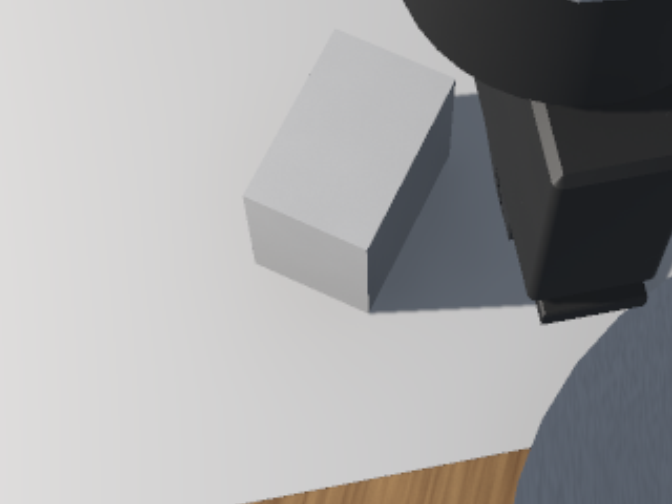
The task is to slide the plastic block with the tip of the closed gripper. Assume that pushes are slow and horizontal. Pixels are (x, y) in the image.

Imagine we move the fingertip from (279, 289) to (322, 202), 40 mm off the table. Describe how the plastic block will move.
It slides along with almost no turn.
